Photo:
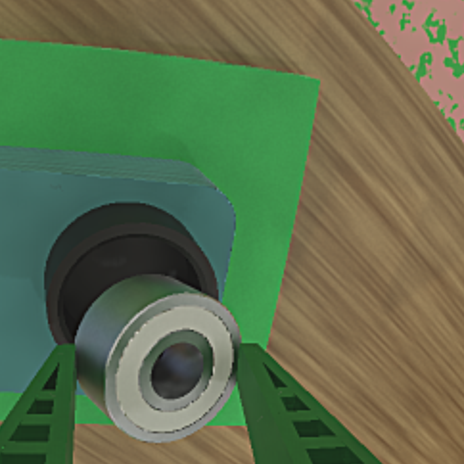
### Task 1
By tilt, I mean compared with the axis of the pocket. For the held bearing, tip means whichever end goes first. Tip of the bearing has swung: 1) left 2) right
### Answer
1
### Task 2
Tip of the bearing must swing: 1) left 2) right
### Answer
2
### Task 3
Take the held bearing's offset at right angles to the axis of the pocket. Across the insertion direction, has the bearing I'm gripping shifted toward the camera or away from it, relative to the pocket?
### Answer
It has shifted away from the camera.
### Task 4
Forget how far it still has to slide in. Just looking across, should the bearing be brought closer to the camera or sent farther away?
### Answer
closer
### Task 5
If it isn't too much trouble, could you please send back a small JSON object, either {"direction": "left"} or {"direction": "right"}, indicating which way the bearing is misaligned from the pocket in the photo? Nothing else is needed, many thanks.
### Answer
{"direction": "left"}
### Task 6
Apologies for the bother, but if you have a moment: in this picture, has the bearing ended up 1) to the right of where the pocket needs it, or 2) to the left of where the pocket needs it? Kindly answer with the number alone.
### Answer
2
